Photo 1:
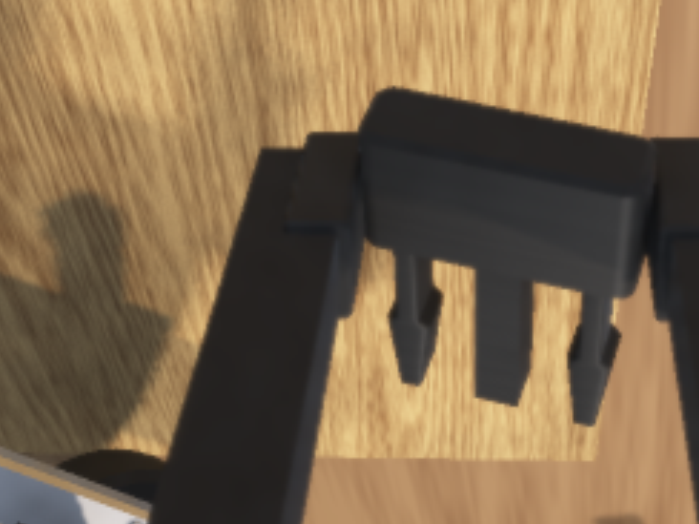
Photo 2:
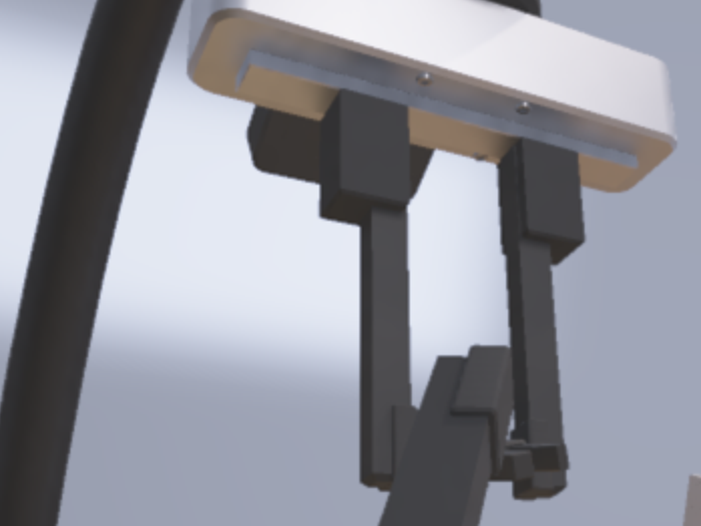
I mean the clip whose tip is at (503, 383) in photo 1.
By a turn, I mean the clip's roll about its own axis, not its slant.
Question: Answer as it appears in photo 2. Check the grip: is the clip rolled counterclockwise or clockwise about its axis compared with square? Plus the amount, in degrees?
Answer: 15° counterclockwise

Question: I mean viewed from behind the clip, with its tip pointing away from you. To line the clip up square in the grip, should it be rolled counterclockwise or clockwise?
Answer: counterclockwise

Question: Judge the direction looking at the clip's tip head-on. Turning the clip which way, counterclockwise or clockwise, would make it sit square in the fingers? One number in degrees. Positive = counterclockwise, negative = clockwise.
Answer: -15

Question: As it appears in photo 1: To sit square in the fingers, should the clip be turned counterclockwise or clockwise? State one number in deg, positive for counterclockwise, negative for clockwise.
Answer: 15
